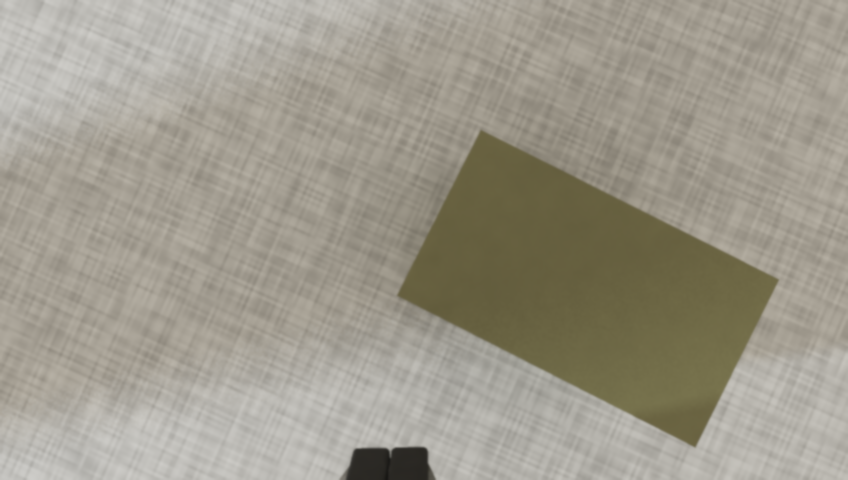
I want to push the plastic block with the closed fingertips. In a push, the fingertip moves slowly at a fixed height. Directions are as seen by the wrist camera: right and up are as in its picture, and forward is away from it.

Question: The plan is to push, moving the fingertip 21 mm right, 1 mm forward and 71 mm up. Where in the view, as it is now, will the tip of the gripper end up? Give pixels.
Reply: (485, 155)

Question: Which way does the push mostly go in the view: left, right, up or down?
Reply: up

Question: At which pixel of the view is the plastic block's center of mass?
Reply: (556, 280)

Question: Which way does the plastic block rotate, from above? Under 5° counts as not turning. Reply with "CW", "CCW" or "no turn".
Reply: CW
